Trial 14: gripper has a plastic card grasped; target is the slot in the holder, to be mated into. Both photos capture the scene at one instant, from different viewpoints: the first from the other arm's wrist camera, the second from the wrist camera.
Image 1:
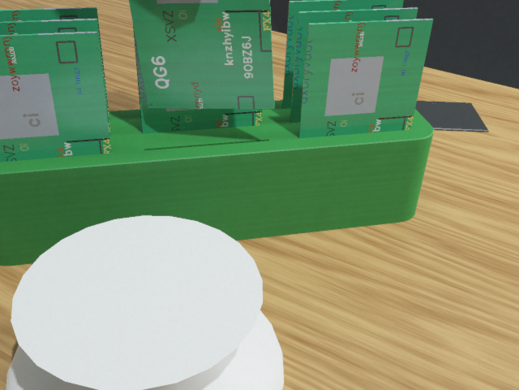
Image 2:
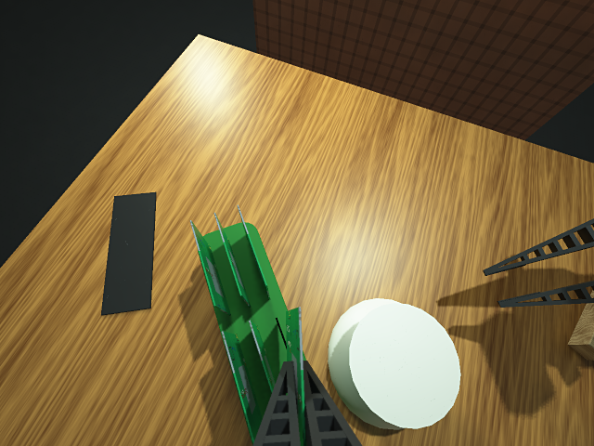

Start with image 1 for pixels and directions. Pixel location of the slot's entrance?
(208, 144)

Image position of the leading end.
(210, 108)

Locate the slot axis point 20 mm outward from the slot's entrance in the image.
(207, 102)

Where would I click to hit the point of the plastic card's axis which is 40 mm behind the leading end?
(200, 14)

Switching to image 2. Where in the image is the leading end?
(287, 356)

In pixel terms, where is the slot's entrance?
(290, 356)

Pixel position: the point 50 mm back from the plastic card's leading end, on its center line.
(294, 371)

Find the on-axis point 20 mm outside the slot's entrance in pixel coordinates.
(291, 358)

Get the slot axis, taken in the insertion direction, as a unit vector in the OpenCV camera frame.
[-0.06, 0.40, 0.92]

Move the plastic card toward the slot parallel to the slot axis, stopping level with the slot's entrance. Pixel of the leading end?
(286, 355)

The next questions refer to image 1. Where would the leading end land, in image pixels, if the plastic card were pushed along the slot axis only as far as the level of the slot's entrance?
(210, 142)

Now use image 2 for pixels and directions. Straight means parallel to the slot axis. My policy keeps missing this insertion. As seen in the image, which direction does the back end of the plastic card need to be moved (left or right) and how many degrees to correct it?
Left, 2 degrees

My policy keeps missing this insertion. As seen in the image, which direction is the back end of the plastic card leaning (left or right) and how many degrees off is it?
Right, 2 degrees

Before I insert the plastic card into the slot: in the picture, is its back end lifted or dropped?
Dropped

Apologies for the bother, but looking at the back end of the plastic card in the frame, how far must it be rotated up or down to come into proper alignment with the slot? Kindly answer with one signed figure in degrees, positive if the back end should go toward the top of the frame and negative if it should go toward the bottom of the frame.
+5°

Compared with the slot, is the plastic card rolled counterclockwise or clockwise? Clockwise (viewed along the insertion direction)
clockwise

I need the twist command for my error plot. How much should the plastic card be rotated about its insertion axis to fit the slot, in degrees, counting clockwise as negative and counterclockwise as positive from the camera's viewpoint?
20°

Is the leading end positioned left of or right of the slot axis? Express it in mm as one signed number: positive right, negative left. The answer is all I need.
-2.3

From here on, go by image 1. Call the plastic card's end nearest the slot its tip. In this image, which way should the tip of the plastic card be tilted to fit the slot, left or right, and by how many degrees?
Left, 5 degrees

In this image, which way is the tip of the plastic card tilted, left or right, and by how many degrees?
Right, 5 degrees
